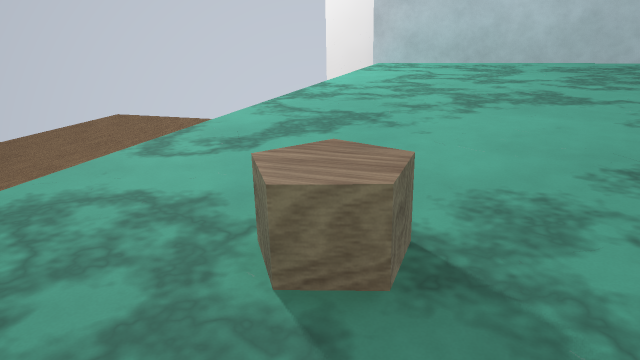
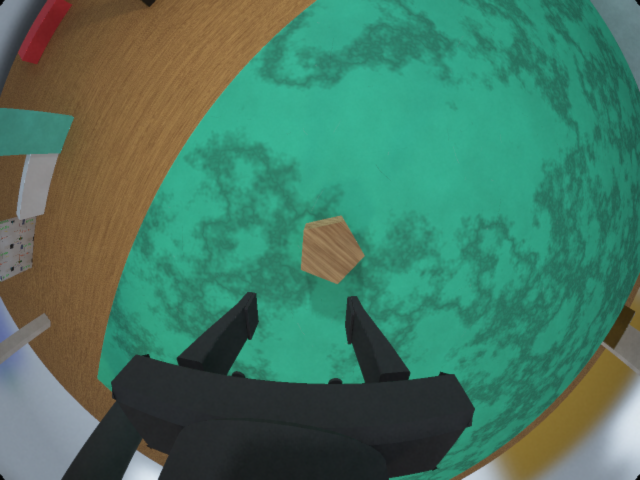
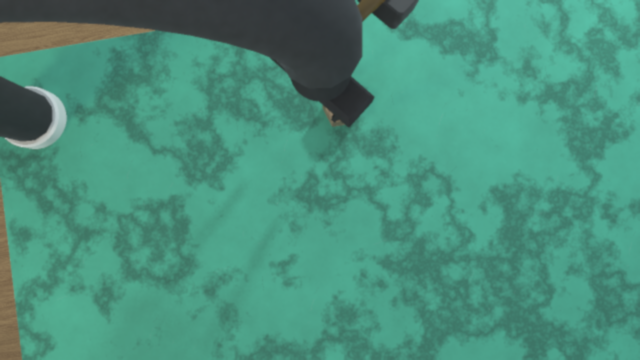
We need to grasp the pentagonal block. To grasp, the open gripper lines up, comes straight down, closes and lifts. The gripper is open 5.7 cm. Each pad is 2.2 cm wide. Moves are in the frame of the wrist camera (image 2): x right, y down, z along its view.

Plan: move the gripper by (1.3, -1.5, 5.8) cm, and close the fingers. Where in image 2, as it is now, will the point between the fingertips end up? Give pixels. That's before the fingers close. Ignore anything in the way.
(321, 274)

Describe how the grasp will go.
It's held firmly, and lifts cleanly.

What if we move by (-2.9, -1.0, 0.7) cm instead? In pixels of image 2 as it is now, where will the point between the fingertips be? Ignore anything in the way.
(259, 292)

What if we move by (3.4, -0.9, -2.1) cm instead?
(360, 305)

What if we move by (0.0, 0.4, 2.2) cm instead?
(303, 307)

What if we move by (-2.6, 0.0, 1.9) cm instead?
(268, 302)
